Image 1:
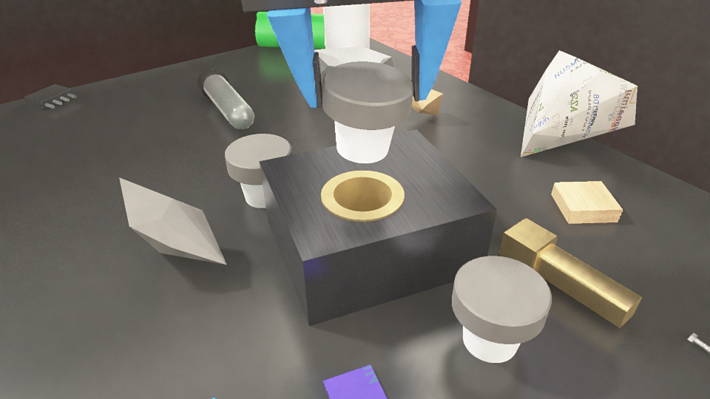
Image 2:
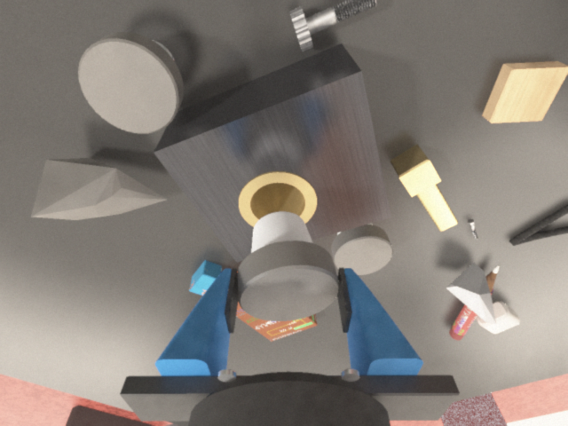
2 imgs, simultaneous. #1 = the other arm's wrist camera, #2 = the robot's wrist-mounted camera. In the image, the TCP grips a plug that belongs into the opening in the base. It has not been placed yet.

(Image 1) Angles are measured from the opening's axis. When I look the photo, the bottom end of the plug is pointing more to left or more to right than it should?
left

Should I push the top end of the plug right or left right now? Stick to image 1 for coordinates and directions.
Left

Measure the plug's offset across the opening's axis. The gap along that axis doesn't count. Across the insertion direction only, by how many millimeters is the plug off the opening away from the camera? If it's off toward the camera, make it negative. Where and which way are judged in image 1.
+4.8 mm

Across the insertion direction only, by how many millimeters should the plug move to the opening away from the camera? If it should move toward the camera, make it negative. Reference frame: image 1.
-4.8 mm

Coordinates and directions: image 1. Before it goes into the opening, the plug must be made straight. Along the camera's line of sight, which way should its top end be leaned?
Away from the camera

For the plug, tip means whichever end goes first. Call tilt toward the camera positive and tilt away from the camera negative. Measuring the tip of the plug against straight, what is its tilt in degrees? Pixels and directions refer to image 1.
-3°

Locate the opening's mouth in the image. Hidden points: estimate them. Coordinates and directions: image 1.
(362, 193)

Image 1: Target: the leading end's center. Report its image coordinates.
(362, 148)

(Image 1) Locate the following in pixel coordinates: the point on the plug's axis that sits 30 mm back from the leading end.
(367, 97)

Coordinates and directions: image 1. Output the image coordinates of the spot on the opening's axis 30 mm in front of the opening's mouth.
(362, 146)

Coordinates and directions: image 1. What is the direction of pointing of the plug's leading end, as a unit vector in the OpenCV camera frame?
[-0.07, 0.76, 0.65]

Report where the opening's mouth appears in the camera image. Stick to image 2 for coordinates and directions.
(277, 205)

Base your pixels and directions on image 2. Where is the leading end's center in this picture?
(279, 230)

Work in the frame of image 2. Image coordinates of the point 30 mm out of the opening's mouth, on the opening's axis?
(280, 242)

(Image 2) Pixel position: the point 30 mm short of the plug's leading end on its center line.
(287, 280)

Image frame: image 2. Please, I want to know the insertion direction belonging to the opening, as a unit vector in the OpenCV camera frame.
[-0.05, -0.66, 0.75]

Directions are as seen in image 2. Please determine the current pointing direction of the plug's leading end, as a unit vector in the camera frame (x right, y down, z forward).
[-0.13, -0.70, 0.70]

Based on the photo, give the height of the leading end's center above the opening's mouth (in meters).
0.0262 m

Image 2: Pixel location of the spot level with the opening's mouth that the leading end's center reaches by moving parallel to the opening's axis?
(277, 198)

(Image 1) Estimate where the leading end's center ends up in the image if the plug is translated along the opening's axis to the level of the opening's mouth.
(362, 188)
